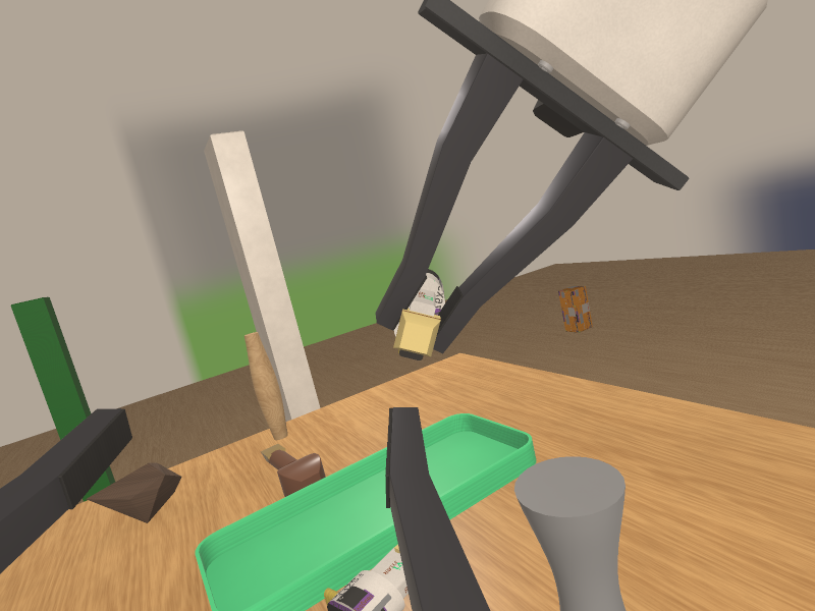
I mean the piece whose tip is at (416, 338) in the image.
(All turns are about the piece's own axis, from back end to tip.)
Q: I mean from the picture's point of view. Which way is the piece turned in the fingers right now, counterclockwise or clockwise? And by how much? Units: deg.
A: Counterclockwise, 16 degrees

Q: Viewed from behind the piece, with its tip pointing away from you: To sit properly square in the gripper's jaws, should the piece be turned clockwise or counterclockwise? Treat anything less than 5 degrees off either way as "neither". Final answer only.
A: Counterclockwise

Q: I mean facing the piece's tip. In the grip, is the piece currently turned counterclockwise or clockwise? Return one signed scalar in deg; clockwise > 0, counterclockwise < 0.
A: -16

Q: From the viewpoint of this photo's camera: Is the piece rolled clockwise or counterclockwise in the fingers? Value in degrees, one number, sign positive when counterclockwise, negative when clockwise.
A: 16
